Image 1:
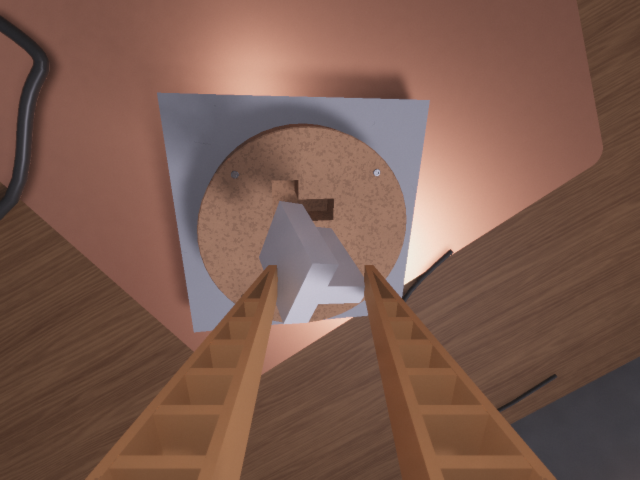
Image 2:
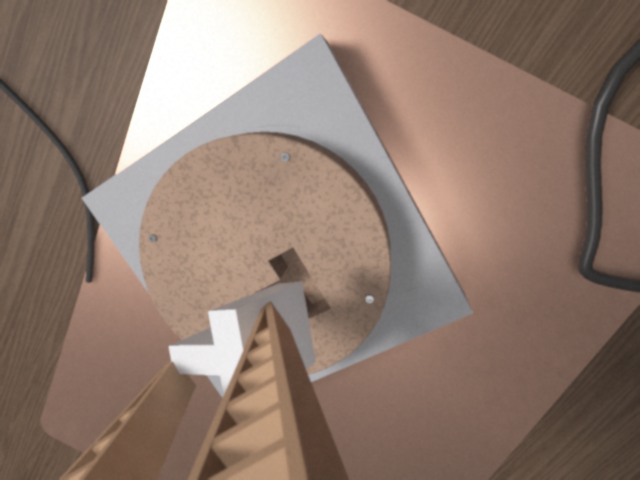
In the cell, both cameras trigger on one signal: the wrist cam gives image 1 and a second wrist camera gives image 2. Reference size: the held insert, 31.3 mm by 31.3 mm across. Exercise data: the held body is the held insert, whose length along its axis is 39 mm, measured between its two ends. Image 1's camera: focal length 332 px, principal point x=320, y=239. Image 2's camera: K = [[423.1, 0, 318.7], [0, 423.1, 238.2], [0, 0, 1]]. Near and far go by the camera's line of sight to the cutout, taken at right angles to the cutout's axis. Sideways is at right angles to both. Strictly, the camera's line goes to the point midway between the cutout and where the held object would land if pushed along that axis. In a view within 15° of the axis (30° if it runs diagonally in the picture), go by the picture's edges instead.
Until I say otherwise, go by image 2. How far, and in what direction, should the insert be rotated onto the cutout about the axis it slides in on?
17 degrees counterclockwise
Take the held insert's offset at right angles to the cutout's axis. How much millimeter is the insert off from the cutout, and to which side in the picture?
3.7 mm to the right
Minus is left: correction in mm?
-3.7 mm
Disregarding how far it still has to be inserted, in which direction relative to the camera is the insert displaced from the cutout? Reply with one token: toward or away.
toward
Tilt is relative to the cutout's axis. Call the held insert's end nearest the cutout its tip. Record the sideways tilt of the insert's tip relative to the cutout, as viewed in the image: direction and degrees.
Right, 21°
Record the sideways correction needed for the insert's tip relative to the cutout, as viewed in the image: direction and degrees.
Left, 21°
